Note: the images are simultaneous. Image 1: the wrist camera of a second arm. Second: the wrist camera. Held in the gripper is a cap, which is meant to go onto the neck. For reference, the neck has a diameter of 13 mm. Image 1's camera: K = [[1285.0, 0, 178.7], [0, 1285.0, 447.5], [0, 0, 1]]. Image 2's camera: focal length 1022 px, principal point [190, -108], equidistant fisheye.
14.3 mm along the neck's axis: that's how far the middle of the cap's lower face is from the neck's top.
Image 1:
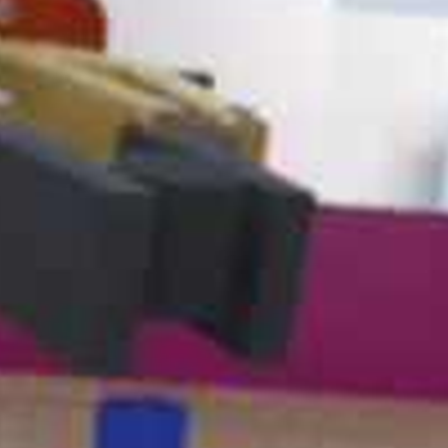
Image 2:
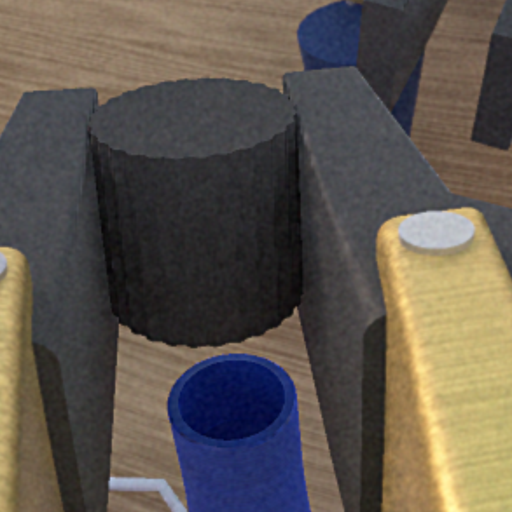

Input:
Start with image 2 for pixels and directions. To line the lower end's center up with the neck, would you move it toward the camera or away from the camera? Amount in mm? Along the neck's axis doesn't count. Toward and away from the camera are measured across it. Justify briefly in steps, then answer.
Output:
Image 2: lower end at [206, 292], neck at [231, 398]
Image 1: lower end at [160, 301], neck at [142, 403]
Let g be the gap along the axis, d the offset away from image 2's camera, and s the offset to the right in image 2
s ≈ -0.7 mm
In image 2 it looks 10.2 mm out along the axis: 0.63 g + 0.77 d = 10.2
In image 1 it looks 14.0 mm out along the axis: 0.98 g - 0.15 d - 0.1 s = 14.0
Solving: g = 14.4 mm, d = 1.4 mm
=> toward, 1.4 mm
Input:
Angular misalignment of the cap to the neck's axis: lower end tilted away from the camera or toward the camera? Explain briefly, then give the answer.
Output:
If it were straight, the cap would be seen about 45° from end-on
It's seen about 57° from end-on
Its top leans 57 - 45 = 12° away from the camera, so its lower end points toward the camera
=> toward
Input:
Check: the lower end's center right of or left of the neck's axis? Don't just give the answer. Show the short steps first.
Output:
Lower end at [206, 292], neck at [231, 398]
Gap along the axis ≈ 14.3 mm
Pushed straight on, it lands at [222, 389]
Its miss has a component of 7.5 px left
Scale that way ≈ 10.08 px/mm
Offset = 7.5 / 10.08 = 0.7 mm
=> left
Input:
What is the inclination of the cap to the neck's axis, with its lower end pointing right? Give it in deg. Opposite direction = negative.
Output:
-4
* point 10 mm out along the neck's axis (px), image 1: [147, 331]
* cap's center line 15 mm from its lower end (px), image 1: [175, 191]
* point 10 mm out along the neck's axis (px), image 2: [221, 333]
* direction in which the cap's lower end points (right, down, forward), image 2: [0.07, 0.98, 0.17]
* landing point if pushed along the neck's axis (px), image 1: [152, 405]
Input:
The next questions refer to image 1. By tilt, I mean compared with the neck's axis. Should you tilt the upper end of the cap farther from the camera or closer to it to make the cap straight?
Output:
farther
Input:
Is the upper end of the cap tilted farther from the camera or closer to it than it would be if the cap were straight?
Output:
closer
